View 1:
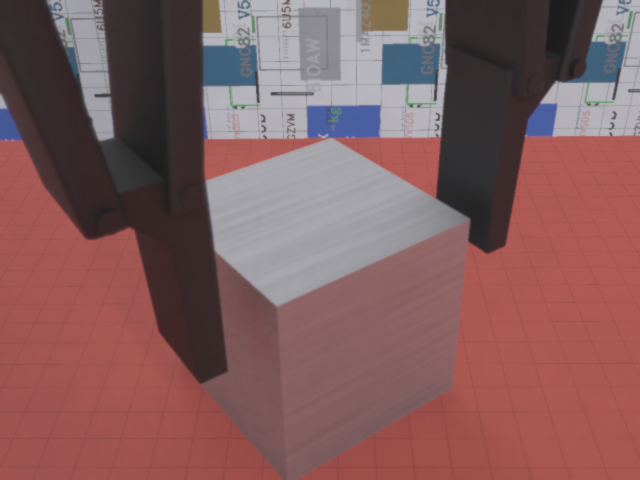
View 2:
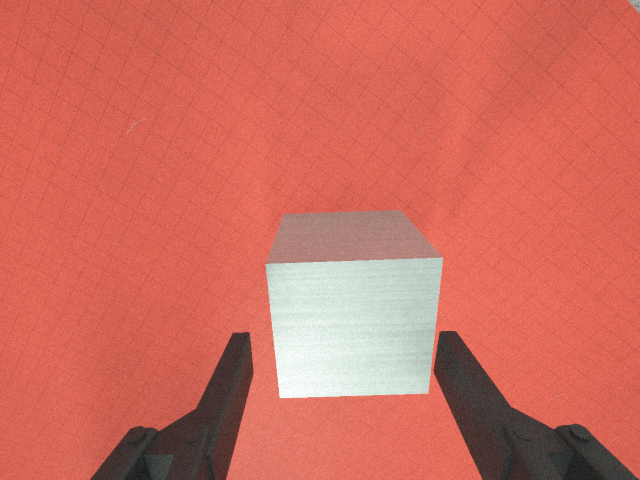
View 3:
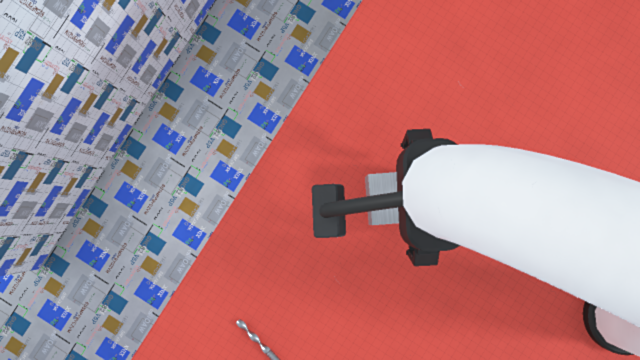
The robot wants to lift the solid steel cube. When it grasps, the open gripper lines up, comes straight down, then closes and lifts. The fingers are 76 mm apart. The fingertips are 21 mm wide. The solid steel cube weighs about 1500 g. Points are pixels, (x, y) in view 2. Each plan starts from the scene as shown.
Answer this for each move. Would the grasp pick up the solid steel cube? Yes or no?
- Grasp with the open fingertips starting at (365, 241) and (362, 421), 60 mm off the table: No
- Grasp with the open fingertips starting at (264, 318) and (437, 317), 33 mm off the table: Yes
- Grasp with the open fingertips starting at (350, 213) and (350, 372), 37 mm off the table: Yes
